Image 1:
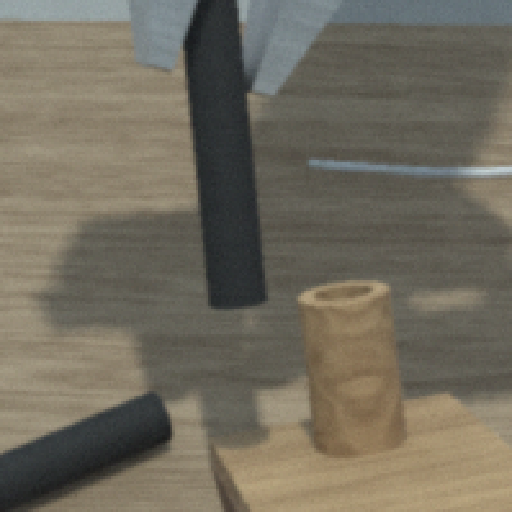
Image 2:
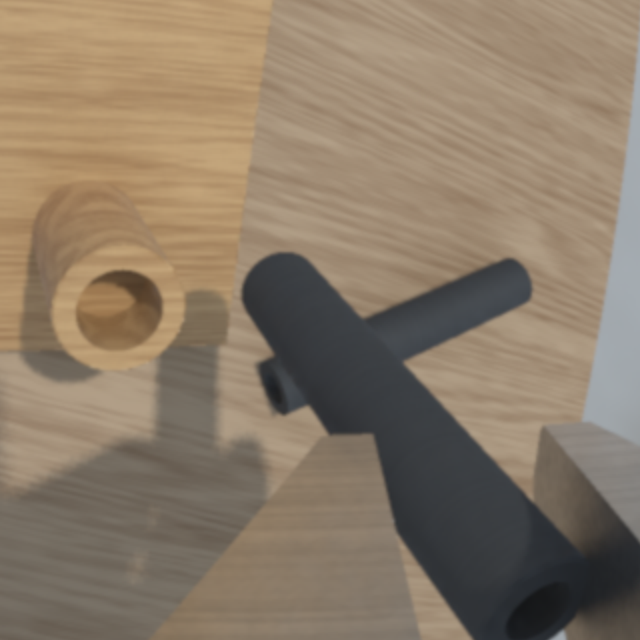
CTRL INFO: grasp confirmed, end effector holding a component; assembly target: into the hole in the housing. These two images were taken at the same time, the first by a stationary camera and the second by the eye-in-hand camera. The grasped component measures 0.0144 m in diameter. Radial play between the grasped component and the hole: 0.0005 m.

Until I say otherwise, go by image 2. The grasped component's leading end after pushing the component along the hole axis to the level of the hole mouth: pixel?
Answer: (273, 282)
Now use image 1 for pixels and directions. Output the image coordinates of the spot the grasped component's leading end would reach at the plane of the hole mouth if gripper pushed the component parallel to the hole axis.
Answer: (239, 315)
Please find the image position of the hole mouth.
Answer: (343, 292)
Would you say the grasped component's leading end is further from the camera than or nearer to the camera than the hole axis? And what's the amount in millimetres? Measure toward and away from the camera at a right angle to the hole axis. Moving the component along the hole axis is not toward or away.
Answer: Nearer, 9.8 mm
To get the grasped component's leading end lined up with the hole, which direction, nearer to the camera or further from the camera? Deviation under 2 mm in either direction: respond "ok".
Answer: Further
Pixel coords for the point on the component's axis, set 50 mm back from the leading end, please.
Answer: (218, 102)
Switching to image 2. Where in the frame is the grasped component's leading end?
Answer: (280, 289)
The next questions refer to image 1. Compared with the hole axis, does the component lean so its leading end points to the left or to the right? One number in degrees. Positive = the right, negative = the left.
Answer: -1
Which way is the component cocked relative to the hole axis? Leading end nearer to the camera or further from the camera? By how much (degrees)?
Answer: Nearer, 2 degrees
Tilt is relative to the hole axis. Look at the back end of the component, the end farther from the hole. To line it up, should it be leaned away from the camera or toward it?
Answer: Toward it
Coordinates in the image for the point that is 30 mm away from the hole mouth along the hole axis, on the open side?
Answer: (329, 176)
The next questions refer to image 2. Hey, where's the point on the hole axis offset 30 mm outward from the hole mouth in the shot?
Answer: (160, 402)
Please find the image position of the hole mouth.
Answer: (119, 311)
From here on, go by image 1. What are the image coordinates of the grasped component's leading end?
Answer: (238, 303)
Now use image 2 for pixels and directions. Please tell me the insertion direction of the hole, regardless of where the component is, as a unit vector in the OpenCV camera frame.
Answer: [-0.40, -0.35, 0.85]
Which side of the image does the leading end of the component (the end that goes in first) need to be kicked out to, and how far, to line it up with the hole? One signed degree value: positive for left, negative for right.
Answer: 2°
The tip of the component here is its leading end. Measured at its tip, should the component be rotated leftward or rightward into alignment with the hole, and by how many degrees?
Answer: Leftward, 2°
